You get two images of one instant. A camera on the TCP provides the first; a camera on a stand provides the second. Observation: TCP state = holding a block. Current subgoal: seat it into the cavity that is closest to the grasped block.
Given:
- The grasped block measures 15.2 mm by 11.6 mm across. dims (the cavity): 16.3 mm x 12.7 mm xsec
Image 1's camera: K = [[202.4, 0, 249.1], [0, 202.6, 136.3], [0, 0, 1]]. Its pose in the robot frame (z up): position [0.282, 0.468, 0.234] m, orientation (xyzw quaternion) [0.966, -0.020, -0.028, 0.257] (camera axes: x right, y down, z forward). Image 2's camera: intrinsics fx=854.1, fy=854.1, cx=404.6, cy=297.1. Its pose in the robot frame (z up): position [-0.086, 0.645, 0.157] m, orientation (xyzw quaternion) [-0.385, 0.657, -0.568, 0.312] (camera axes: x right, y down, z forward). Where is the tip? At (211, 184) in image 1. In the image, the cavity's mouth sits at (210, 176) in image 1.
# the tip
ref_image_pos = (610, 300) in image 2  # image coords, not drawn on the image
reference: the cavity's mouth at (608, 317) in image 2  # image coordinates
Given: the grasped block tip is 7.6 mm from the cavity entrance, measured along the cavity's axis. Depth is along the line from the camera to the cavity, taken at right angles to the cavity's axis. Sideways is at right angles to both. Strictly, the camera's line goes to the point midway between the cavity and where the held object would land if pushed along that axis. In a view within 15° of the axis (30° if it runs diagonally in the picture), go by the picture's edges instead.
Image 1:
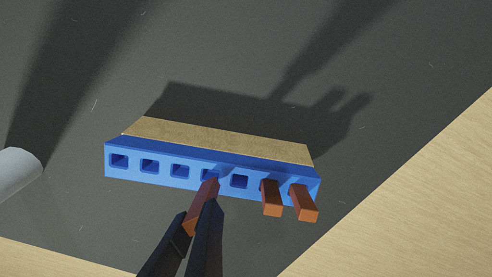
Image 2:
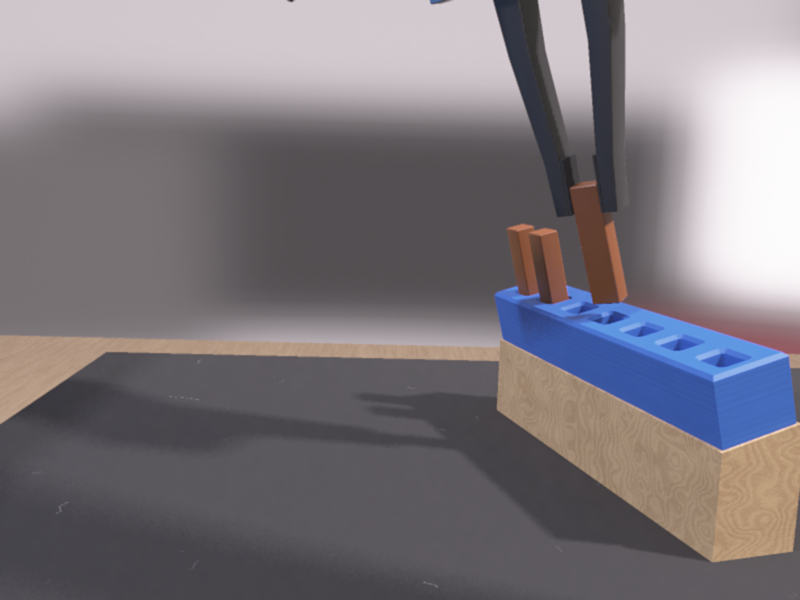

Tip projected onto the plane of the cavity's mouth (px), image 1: (212, 180)
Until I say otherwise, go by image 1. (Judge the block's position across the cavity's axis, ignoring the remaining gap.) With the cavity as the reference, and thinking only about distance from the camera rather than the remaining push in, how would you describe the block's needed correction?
Closer to the camera
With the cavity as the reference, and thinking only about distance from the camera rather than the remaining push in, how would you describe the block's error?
Further from the camera than the target
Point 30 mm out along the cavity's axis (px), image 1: (203, 192)
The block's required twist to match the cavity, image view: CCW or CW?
CW
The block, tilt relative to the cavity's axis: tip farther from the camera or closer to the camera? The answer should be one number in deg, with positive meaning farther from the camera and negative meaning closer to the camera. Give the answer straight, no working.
2
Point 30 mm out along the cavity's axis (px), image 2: (599, 261)
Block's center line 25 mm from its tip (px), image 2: (601, 254)
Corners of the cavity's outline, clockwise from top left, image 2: (589, 318), (610, 311), (627, 317), (606, 324)
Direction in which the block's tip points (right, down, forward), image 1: [-0.01, -0.24, 0.97]
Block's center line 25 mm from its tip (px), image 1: (206, 197)
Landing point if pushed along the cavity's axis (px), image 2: (612, 314)
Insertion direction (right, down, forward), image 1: [0.00, -0.27, 0.96]
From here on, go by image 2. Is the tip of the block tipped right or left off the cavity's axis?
Right
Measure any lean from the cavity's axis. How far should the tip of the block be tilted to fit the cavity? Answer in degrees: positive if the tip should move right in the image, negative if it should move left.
-2°
